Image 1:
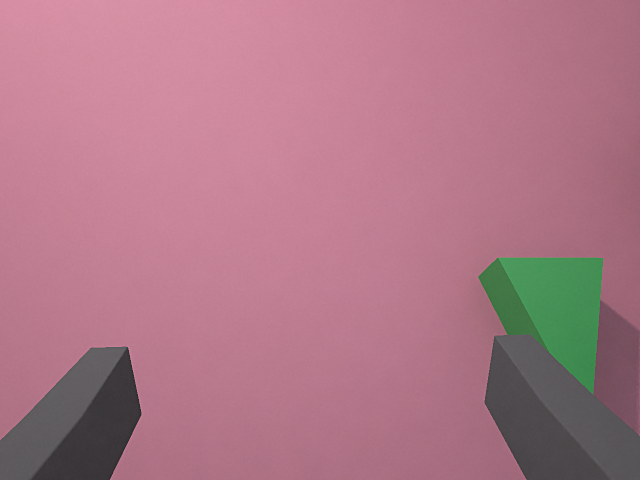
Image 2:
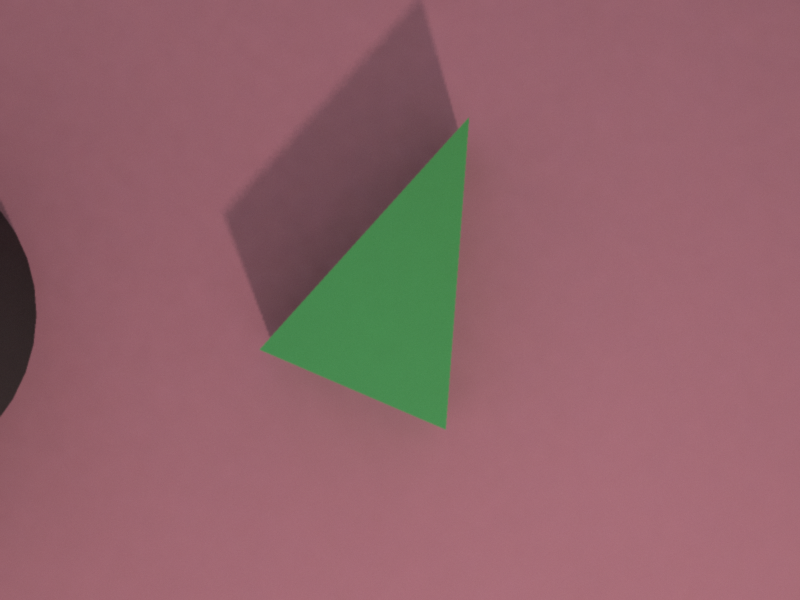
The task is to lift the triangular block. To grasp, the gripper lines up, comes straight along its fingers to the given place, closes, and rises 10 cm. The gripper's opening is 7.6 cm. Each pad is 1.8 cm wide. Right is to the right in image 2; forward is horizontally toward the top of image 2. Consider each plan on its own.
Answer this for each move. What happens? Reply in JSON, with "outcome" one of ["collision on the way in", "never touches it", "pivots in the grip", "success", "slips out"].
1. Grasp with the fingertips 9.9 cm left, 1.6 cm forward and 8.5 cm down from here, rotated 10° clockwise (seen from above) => {"outcome": "success"}
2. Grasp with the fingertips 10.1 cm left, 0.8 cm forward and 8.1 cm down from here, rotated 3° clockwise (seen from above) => {"outcome": "success"}
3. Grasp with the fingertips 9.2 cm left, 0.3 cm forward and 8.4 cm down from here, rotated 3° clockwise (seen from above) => {"outcome": "success"}
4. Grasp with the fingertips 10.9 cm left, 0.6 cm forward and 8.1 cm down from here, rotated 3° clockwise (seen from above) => {"outcome": "success"}
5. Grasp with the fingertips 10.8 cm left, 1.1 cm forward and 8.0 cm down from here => {"outcome": "success"}
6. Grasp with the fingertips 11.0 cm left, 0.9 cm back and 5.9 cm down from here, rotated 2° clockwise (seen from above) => {"outcome": "never touches it"}
